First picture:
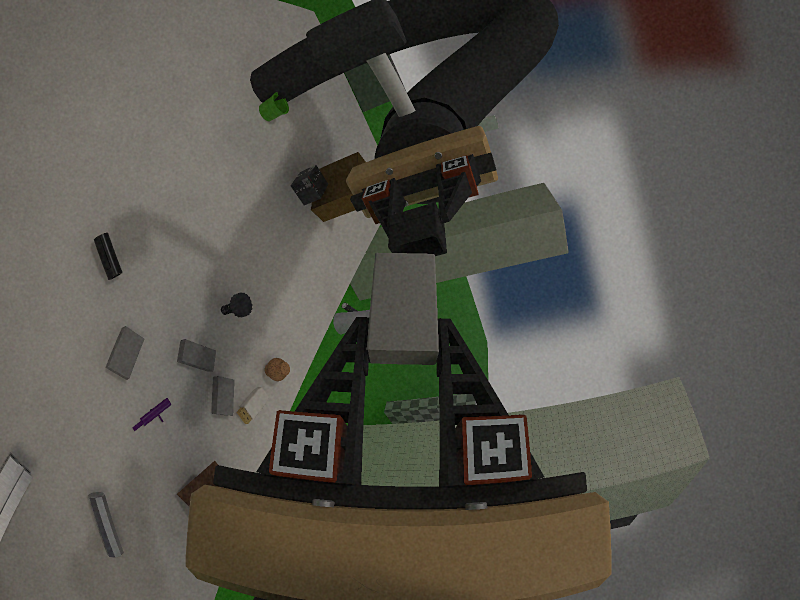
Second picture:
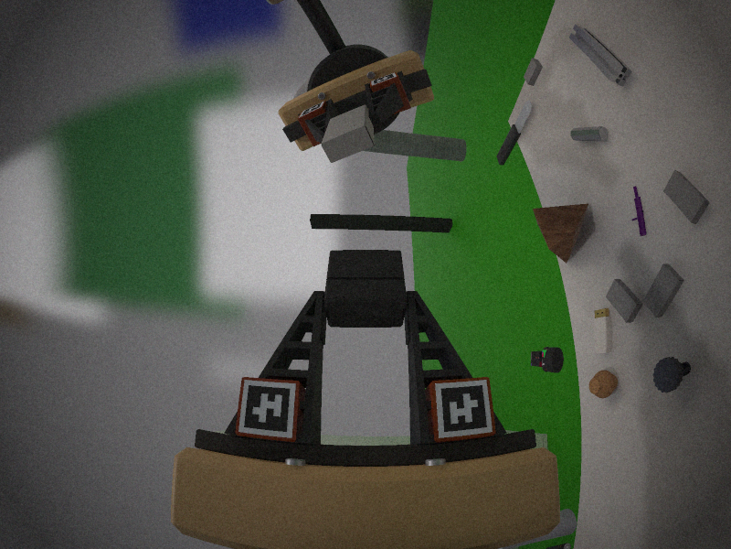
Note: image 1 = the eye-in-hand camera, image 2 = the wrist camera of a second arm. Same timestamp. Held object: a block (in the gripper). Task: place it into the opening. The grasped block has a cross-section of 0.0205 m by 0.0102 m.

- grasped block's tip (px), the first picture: (404, 262)
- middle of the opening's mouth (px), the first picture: (417, 250)
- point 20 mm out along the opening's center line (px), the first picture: (418, 281)
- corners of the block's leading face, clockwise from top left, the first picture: (374, 252), (435, 253), (432, 272), (376, 271)
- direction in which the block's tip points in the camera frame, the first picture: [0.03, -0.83, 0.55]
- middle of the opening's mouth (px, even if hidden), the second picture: (365, 265)
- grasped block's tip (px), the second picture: (347, 144)
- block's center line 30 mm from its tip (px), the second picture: (350, 123)
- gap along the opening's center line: 37.1 mm
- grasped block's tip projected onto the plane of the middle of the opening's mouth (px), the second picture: (341, 188)
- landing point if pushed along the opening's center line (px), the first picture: (405, 196)

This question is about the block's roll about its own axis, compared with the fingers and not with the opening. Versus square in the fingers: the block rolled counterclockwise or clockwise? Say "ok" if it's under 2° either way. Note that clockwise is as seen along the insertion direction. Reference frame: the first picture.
ok

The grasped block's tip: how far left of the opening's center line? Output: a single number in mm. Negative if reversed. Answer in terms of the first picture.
+5.4

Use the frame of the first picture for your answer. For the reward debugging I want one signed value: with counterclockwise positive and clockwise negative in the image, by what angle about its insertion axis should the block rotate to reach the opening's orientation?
23°

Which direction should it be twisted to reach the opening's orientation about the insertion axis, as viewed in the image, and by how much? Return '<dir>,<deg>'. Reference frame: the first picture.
counterclockwise,23

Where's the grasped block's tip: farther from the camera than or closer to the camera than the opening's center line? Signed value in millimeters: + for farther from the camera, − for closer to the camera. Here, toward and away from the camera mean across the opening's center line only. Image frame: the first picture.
-34.2

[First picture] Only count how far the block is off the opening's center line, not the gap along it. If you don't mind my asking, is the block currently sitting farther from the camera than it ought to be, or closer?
closer

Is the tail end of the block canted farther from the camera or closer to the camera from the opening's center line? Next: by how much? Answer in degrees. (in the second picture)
0°
